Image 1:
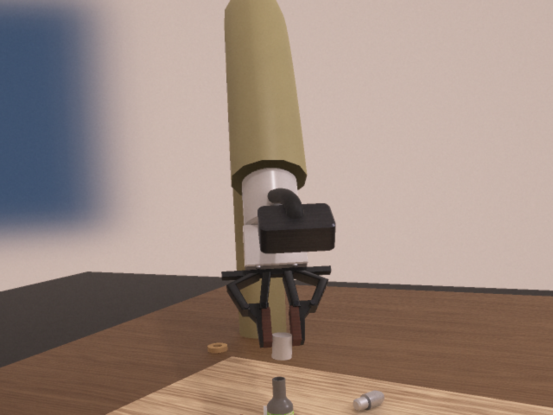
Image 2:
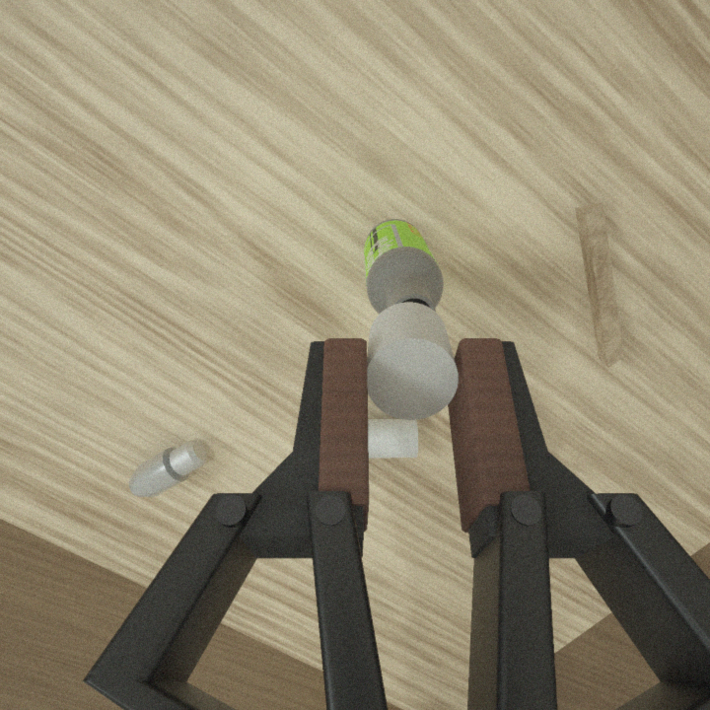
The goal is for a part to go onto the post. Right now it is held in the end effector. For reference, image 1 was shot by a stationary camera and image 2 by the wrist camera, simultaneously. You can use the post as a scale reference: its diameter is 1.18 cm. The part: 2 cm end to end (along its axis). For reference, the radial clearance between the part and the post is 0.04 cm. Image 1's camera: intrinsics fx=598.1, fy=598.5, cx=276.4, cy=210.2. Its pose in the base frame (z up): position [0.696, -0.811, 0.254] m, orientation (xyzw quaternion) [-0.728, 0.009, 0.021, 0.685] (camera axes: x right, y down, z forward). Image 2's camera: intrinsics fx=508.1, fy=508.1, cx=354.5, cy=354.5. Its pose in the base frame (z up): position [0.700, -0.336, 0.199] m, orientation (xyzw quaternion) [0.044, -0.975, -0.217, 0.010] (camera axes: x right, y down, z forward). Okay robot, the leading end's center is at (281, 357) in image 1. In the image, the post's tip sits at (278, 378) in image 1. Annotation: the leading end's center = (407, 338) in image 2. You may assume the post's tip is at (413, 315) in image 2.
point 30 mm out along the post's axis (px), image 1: (277, 345)
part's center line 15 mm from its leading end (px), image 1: (282, 340)
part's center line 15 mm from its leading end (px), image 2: (410, 368)
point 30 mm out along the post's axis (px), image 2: (428, 366)
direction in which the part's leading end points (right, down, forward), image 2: [0.06, -0.43, 0.90]
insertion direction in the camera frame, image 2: [0.00, -0.42, 0.91]
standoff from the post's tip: 19.5 mm
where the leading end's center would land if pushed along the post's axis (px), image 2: (400, 309)
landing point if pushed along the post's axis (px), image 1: (282, 379)
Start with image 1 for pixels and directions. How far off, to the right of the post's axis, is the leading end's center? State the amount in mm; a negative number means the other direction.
3.5
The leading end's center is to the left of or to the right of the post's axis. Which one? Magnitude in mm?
3.5 mm right
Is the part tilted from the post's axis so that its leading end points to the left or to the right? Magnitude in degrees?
3° left
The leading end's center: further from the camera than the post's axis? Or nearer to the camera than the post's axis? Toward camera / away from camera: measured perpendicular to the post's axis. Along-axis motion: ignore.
nearer
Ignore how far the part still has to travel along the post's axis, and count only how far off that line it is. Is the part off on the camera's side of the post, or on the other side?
the camera's side
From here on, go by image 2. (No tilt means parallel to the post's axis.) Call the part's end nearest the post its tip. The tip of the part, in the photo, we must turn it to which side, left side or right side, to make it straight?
left
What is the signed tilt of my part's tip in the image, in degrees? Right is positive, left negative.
3°
